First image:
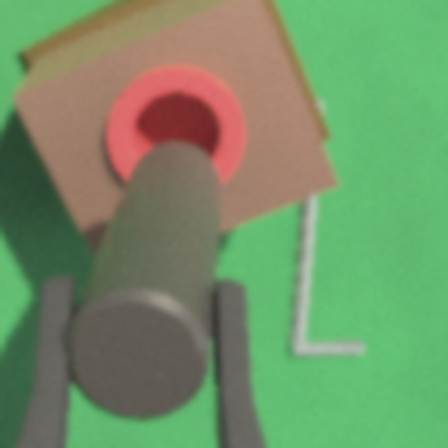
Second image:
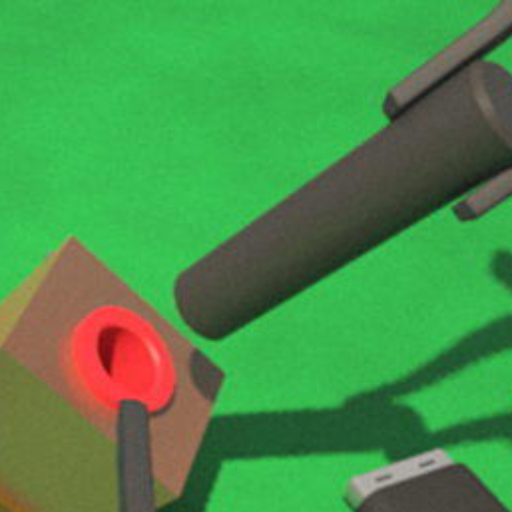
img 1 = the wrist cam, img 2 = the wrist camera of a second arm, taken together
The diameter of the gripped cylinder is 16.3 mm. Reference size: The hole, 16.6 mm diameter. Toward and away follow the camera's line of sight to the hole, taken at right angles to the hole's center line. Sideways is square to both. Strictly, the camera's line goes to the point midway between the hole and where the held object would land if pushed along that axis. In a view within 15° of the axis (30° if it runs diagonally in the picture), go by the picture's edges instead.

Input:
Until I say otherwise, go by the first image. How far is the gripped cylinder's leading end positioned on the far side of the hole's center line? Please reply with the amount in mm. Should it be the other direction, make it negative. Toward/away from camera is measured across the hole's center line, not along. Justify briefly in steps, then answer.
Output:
The first image: tip at (175, 187), hole at (176, 136)
The second image: tip at (200, 307), hole at (129, 357)
Let g be the gap along the axis, d the offset away from the first image's camera, and s the offset to the right in the first image
s ≈ 0.2 mm
In the first image it looks 8.6 mm out along the axis: 0.27 g + 0.96 d = 8.6
In the second image it looks 17.7 mm out along the axis: 0.76 g + 0.64 d + 0.09 s = 17.7
Solving: g = 20.6 mm, d = 3.2 mm
Answer: 3.2

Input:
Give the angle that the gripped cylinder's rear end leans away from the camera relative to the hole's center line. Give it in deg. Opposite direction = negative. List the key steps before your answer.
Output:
If it were straight, the gripped cylinder would be seen about 19° from end-on
It's seen about 17° from end-on
Its rear end leans 19 - 17 = 2° towards the camera, so its tip points away from the camera
Answer: -2

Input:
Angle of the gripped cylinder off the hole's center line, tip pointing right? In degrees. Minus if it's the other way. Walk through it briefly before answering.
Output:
Tip at (175, 187)
50 mm back along its center line: (149, 299)
If it were straight, that would be at (169, 313)
The difference has a component of 20.0 px left
At about 7.95 px/mm, that's 20.0 / 7.95 = 2.5 mm
Its rear end leans asin(2.5 / 50) = 3° that way, so its tip points right
Answer: 3
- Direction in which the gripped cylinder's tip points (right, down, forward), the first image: [0.11, -0.43, 0.89]
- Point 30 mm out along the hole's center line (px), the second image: (224, 287)
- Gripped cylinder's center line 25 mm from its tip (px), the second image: (293, 246)
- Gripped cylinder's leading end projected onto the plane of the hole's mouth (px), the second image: (137, 353)
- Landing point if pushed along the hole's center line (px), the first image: (176, 152)

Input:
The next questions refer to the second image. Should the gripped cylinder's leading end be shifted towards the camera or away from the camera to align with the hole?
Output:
Towards

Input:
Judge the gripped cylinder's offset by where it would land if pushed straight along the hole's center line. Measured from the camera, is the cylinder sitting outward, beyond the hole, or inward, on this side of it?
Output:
Outward
